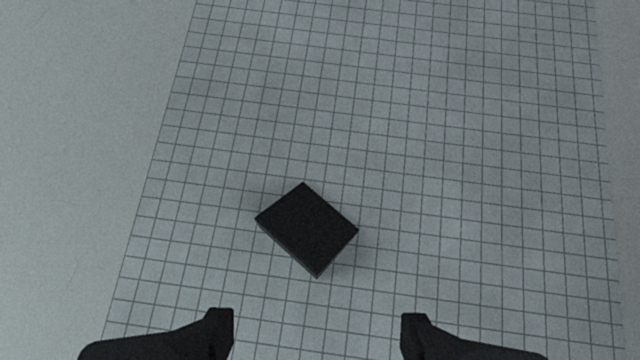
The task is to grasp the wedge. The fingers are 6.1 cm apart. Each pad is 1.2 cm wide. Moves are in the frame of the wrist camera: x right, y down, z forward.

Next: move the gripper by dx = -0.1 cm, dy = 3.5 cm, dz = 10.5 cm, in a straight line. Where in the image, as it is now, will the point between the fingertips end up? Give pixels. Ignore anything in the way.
(317, 324)

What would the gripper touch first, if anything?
Nothing
